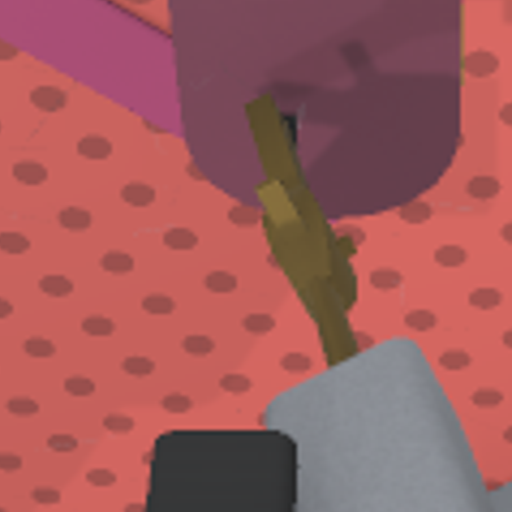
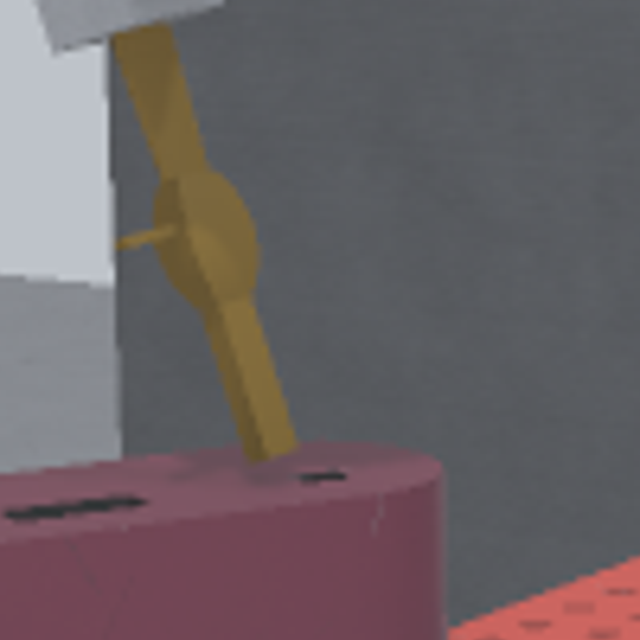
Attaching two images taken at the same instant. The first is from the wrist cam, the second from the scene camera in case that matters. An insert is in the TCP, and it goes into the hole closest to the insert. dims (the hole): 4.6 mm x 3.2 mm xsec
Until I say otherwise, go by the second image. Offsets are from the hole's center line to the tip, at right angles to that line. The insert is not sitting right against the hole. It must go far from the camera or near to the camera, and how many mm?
Far from the camera, by 2.9 mm.
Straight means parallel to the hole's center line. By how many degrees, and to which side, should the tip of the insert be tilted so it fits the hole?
16° to the left
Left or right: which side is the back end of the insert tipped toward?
Left
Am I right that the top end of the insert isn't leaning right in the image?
Yes
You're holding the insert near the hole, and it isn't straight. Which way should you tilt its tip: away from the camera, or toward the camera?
away
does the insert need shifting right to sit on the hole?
yes
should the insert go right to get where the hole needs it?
yes
